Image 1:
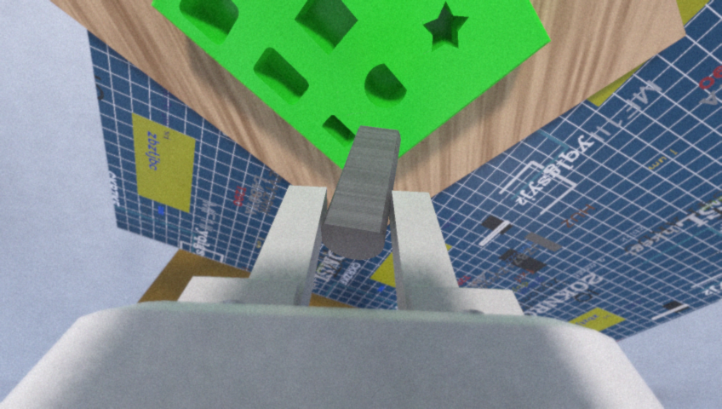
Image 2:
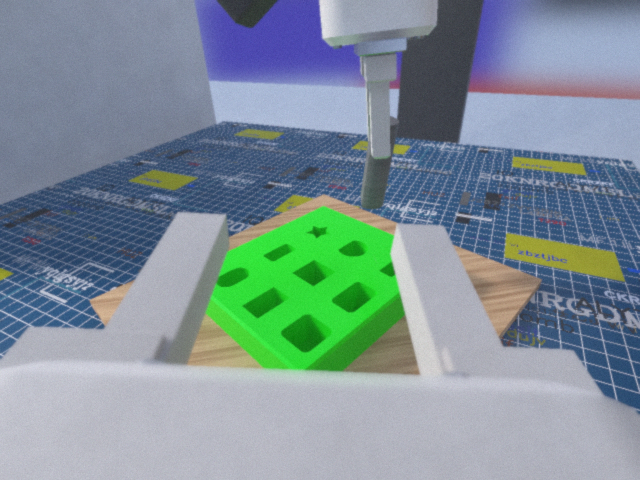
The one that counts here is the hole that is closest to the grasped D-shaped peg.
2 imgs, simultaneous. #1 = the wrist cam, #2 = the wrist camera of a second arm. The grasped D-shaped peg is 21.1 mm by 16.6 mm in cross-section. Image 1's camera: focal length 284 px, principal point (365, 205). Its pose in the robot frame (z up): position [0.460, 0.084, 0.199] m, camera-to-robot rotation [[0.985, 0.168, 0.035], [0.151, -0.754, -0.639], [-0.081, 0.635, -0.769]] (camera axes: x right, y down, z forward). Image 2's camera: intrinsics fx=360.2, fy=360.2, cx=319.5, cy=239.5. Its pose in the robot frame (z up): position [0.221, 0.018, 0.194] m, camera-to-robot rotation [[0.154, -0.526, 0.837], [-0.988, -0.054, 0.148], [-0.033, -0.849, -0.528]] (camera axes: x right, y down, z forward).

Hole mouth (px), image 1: (385, 86)
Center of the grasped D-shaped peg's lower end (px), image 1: (378, 139)
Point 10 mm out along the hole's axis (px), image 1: (385, 92)
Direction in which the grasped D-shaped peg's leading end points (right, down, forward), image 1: [0.17, -0.69, 0.70]
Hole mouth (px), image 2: (353, 248)
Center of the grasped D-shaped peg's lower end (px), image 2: (369, 201)
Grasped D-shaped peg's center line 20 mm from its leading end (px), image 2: (373, 177)
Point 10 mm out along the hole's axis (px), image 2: (353, 237)
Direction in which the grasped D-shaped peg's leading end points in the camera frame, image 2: [-0.06, 0.80, 0.60]
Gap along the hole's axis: 42 mm
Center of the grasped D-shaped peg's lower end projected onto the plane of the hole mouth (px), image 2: (367, 249)
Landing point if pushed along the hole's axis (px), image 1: (381, 106)
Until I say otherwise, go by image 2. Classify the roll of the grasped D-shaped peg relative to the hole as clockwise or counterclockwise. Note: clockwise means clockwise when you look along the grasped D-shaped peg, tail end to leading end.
Counterclockwise
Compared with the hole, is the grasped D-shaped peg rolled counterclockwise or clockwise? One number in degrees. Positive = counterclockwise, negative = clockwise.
42.1
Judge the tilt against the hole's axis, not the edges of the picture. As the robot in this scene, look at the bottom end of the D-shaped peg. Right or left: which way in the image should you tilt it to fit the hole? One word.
right
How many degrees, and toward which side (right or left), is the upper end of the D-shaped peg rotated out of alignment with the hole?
5.7° to the right
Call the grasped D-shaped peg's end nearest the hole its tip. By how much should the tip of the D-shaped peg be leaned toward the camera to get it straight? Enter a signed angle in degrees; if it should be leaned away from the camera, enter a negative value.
4.7°
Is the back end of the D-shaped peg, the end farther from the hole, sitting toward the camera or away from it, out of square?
Toward the camera
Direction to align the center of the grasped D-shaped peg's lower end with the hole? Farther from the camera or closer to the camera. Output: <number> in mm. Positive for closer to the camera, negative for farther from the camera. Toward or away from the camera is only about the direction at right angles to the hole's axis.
-1
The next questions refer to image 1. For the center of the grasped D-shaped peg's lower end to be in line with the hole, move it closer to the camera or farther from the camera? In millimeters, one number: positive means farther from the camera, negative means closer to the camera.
-11
